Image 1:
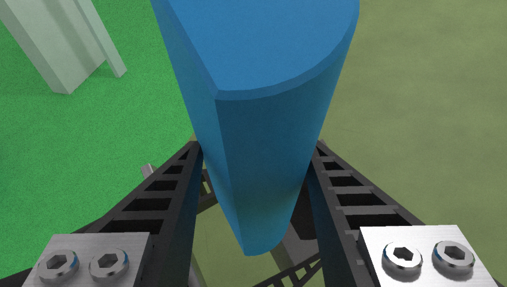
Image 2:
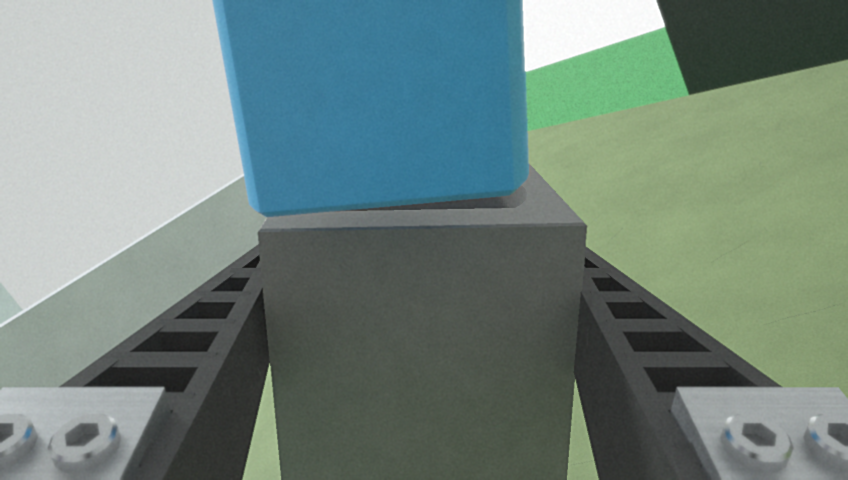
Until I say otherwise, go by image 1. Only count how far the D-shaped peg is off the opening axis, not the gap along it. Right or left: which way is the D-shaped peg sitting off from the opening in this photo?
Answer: left
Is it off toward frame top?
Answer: No
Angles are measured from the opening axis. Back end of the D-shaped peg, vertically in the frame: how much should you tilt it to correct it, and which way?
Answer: 4°, down
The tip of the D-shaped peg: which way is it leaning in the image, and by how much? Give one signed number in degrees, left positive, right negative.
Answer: -2°
